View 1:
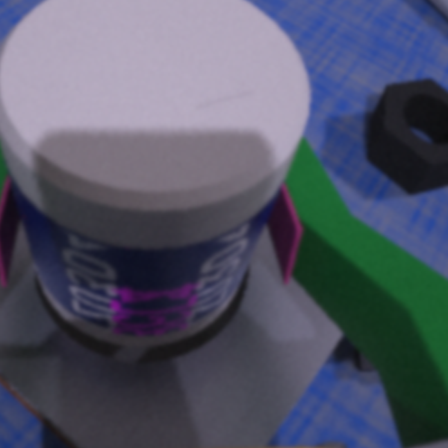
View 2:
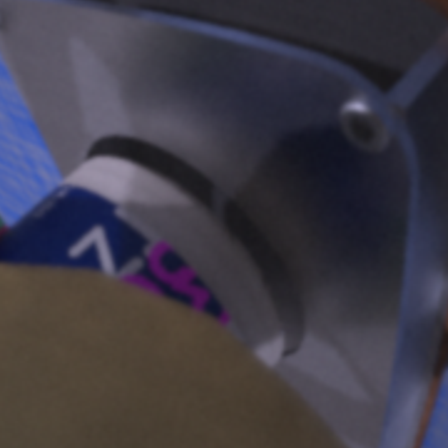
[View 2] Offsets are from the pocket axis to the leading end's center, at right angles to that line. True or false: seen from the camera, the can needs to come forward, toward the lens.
True
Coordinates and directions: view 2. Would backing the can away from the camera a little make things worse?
Yes
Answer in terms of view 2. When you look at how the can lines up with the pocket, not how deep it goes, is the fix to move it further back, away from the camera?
No
